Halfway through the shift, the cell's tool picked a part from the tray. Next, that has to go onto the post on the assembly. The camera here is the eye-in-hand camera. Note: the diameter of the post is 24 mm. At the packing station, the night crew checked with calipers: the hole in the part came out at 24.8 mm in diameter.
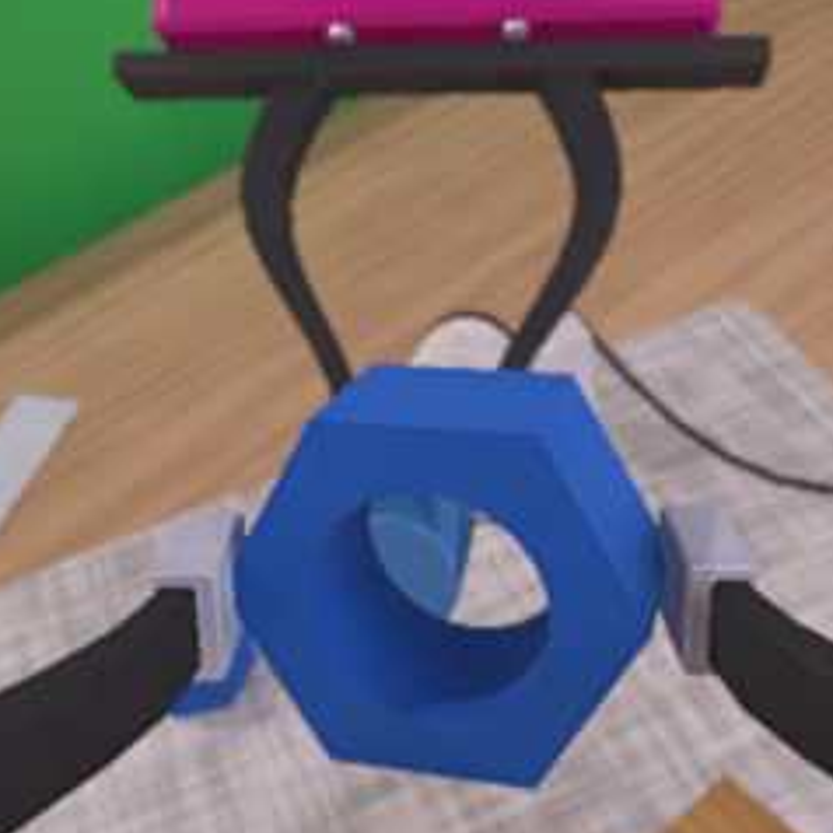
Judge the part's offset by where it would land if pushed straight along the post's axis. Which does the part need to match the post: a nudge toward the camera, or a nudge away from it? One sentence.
It needs a nudge away from the camera.
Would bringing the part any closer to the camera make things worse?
Yes
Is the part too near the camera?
Yes
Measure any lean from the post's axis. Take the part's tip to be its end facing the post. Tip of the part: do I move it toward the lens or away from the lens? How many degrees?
Away from the lens, 4°
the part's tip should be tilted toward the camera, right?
no
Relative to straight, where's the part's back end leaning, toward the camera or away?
It's leaning away from the camera.
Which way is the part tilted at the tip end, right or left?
Right
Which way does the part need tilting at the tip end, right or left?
Left
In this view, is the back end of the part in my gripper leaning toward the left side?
Yes
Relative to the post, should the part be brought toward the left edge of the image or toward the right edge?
It should be brought toward the left edge.
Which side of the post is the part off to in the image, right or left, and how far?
Right, 8.7 mm
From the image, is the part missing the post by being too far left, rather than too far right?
No
